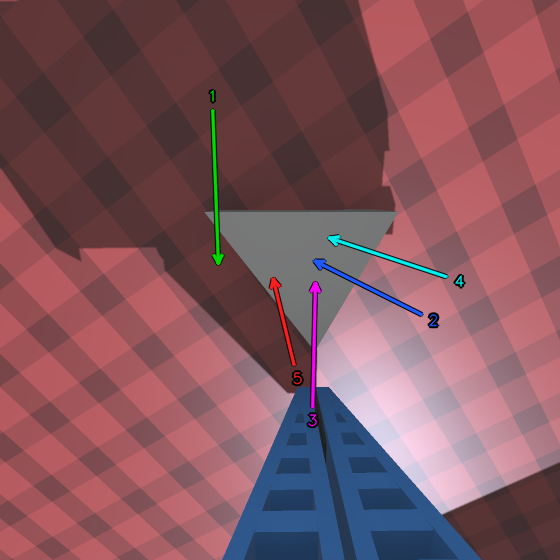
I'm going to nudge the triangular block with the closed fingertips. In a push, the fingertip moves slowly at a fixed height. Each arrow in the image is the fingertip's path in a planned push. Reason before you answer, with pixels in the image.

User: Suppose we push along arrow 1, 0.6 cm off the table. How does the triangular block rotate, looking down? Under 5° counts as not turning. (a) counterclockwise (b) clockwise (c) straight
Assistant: Center of mass: (303, 256)
Path: (212, 110) to (218, 263)
Looking along the push, its line passes 2.4 cm right of the center of mass.
Pushing on the right turns it counterclockwise.
Answer: a
